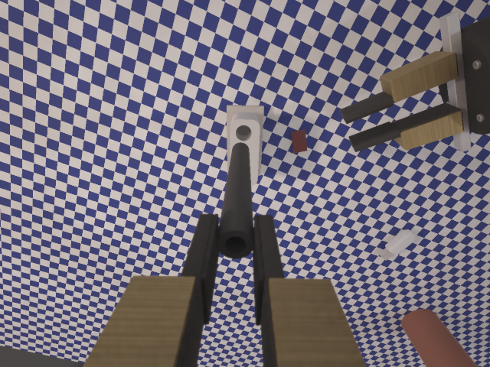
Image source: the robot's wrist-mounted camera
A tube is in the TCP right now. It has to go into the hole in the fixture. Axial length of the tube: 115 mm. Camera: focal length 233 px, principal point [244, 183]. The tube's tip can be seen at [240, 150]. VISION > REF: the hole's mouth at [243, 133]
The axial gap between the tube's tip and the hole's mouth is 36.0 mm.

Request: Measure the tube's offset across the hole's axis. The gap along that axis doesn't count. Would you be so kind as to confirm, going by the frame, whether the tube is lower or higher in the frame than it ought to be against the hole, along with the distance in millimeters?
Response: Lower, 6.0 mm
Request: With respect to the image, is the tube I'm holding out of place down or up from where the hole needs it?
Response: down
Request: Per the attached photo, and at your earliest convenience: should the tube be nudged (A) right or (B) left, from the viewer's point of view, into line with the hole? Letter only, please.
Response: A
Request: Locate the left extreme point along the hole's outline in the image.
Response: [235, 133]
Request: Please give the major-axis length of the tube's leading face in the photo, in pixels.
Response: 17 px
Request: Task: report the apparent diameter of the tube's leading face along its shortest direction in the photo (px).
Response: 16 px
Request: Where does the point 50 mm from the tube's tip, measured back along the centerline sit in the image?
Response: [239, 175]
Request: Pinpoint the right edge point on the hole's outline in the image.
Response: [251, 133]
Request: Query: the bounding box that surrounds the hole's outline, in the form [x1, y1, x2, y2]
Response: [235, 125, 251, 141]
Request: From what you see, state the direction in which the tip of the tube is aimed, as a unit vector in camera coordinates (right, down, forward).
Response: [0.00, -0.43, 0.90]
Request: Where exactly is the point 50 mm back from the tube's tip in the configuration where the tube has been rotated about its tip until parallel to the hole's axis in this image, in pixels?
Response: [239, 175]
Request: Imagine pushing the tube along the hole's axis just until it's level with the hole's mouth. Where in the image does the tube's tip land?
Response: [241, 139]
